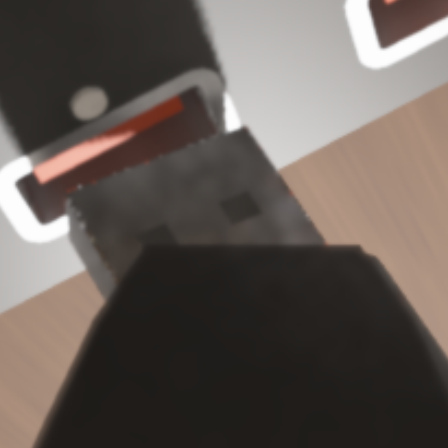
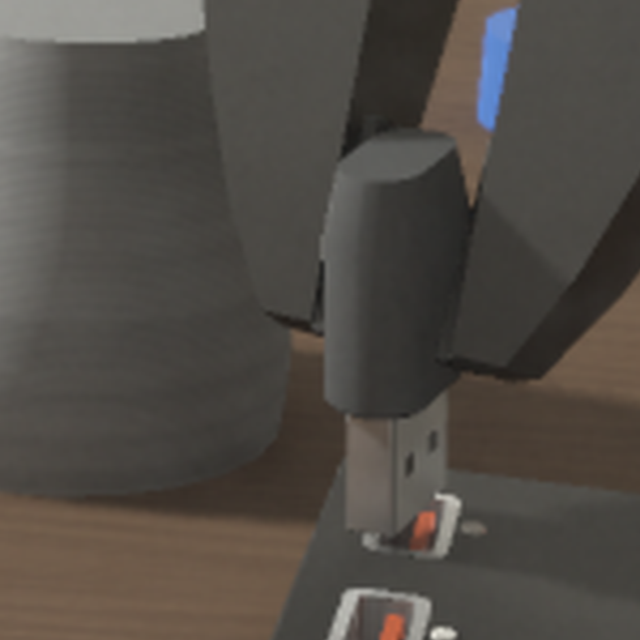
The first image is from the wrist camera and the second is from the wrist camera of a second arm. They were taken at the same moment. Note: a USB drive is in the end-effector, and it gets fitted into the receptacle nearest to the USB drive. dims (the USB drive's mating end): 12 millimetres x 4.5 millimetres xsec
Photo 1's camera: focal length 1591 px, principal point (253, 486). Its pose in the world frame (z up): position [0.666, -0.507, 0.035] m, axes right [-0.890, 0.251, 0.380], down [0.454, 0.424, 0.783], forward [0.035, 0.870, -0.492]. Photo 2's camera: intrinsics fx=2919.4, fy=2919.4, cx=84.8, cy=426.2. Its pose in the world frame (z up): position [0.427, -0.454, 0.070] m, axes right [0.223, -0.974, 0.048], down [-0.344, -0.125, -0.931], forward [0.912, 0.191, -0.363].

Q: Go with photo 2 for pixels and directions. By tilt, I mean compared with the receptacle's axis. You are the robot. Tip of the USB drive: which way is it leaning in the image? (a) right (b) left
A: a
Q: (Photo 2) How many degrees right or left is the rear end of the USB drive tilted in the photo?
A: 5° left.
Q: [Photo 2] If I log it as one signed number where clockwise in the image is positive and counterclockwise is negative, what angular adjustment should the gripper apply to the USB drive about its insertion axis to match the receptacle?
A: -16°
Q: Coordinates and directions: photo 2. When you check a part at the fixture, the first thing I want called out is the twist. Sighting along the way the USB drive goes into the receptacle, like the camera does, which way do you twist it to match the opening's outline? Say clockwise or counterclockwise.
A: counterclockwise
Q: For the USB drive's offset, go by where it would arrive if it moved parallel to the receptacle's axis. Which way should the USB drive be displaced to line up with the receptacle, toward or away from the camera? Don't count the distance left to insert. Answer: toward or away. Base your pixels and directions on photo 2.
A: away
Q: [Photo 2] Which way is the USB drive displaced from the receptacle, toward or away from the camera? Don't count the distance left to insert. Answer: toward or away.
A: toward
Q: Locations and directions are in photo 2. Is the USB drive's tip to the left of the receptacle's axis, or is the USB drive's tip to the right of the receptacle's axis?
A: Left
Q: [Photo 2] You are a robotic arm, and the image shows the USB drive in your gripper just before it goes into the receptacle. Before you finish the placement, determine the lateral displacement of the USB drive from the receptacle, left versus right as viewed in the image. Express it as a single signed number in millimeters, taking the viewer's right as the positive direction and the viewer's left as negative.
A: -1.5 mm
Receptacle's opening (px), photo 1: (118, 157)
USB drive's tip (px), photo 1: (156, 180)
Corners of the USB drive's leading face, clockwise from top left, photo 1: (61, 191), (245, 121), (244, 171), (67, 239)
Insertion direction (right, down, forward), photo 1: [-0.38, -0.78, 0.49]
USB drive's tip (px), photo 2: (397, 507)
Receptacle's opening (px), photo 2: (412, 522)
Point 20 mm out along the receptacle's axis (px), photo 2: (433, 310)
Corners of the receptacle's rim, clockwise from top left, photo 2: (393, 493), (448, 500), (432, 553), (375, 545)
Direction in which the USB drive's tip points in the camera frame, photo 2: [0.04, 0.91, 0.42]
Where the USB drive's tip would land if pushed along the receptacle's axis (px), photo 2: (395, 526)
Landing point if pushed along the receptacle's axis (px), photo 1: (145, 160)
